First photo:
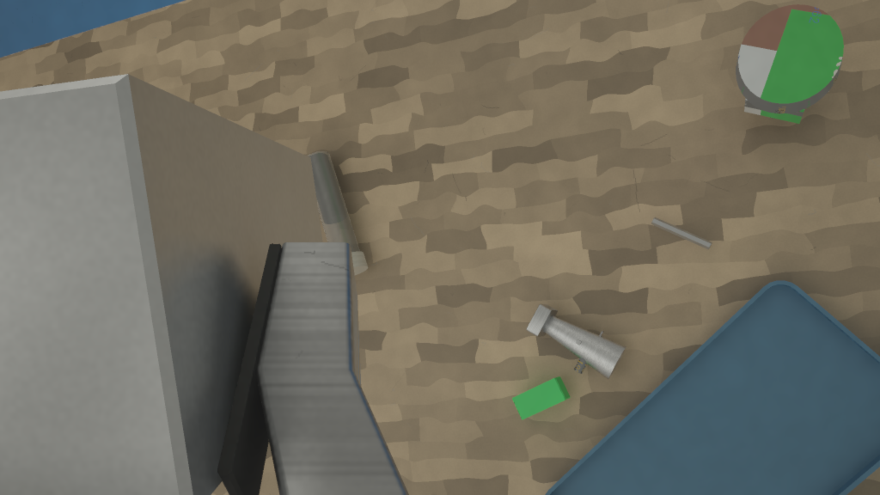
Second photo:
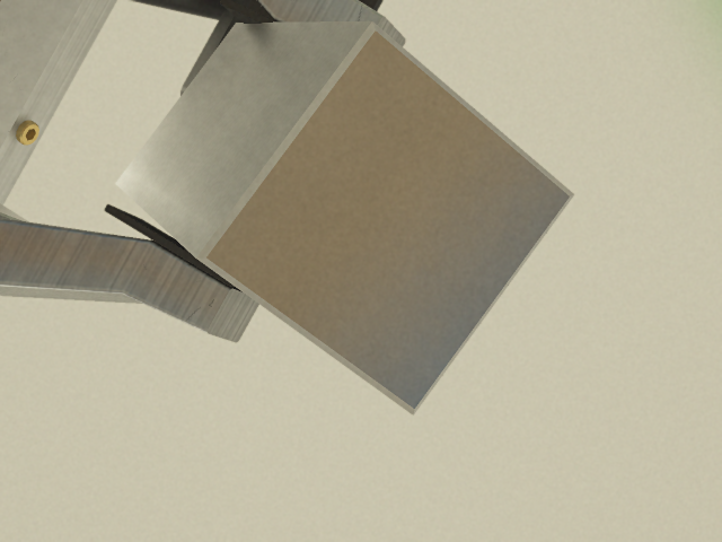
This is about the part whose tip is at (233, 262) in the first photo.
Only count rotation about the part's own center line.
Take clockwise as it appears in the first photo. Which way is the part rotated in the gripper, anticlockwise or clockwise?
Anticlockwise
